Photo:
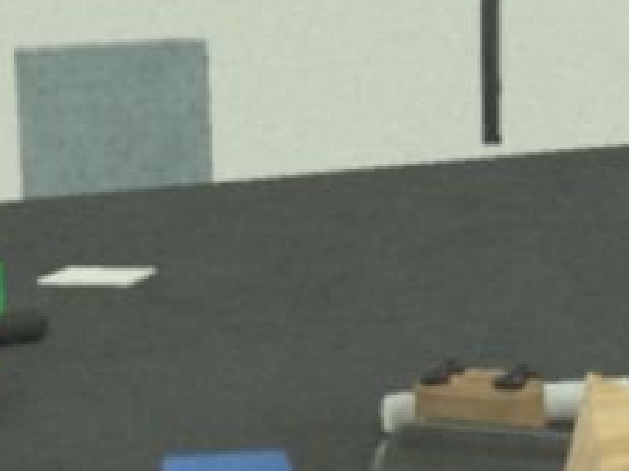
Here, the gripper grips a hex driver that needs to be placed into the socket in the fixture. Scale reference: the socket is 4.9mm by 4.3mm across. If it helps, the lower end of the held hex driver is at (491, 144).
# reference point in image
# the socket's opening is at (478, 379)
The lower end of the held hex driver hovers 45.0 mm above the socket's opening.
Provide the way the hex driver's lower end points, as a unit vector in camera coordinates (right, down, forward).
[0.02, 0.99, 0.15]

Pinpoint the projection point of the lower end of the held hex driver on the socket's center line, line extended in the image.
(473, 152)

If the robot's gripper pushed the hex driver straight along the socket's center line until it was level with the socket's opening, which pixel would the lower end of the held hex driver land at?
(496, 365)

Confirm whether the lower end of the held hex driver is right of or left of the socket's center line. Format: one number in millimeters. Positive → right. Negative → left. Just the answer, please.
3.5

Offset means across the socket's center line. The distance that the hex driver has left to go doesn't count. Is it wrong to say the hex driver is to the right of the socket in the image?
No

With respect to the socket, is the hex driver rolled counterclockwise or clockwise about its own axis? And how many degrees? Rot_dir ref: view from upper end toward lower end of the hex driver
Can't tell exactly from this view: somewhere between 33° clockwise and 29° counterclockwise. I'd look again from closer, or from another side.

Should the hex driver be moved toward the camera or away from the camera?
toward the camera

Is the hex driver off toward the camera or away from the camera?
away from the camera

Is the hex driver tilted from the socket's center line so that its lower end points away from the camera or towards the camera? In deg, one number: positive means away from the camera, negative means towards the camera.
1

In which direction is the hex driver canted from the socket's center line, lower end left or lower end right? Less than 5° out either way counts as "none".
none
